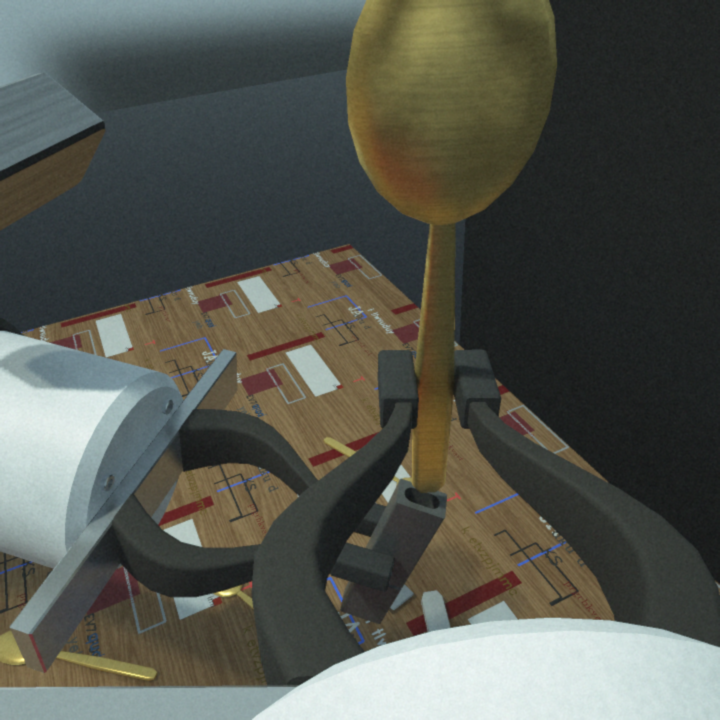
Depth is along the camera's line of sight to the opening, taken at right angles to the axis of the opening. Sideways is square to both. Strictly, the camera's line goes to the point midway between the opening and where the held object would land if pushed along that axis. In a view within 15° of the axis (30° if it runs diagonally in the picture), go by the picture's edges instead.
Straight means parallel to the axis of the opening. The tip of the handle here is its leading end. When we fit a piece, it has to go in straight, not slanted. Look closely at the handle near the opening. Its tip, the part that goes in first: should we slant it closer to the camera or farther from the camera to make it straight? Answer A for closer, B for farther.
A
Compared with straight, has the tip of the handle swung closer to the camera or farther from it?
farther
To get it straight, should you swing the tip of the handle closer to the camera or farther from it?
closer
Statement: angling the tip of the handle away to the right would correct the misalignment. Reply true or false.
false
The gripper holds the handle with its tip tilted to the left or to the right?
The tip is tilted to the right.
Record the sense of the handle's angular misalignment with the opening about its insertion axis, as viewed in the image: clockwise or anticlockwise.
anticlockwise
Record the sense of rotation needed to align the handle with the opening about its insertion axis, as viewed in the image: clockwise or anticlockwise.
clockwise
